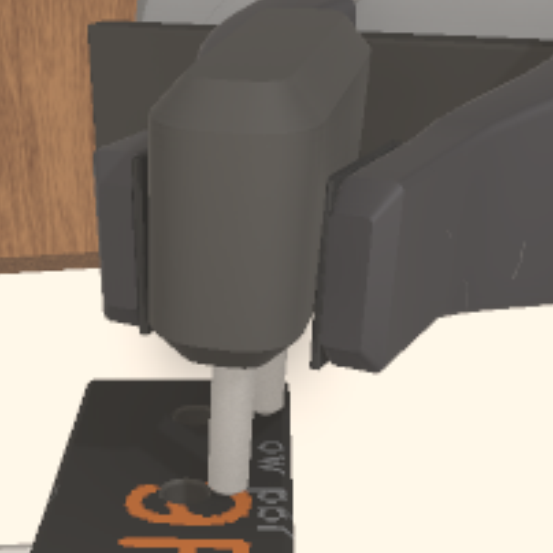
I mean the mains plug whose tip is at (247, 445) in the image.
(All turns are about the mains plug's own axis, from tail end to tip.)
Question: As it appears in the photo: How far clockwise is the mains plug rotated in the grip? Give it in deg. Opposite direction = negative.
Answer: -15.4

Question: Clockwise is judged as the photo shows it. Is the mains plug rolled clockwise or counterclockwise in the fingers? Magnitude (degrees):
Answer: Counterclockwise, 15.4°

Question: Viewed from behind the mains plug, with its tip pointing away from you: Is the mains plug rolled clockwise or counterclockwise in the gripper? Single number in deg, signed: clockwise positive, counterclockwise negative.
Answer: -15.4

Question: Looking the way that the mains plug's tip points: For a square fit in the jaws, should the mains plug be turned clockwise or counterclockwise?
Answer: Clockwise
